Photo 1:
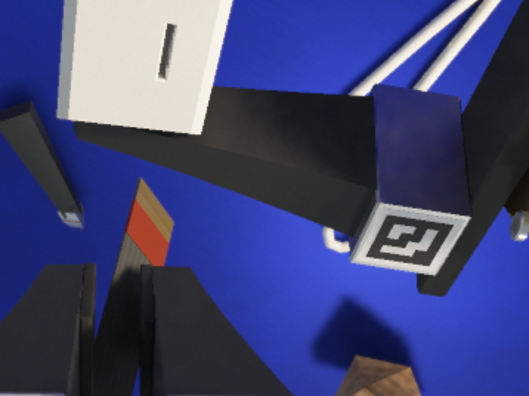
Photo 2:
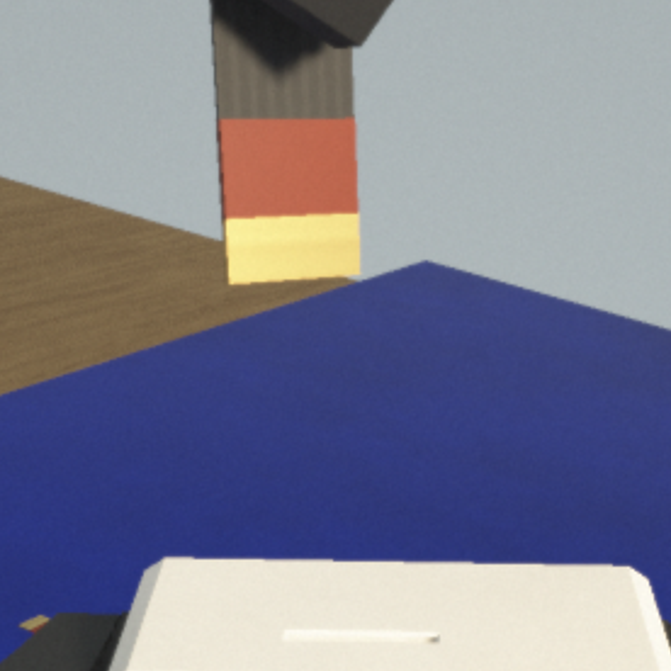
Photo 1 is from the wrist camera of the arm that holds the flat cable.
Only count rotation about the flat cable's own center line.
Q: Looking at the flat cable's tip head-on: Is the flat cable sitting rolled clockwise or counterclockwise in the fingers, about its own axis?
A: clockwise
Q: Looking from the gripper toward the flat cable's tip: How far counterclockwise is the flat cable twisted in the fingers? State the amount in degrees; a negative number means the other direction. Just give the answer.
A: +31
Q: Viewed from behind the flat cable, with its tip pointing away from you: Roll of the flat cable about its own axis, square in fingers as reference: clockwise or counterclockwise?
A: counterclockwise
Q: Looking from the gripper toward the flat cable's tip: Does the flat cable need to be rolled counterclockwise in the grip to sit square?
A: no
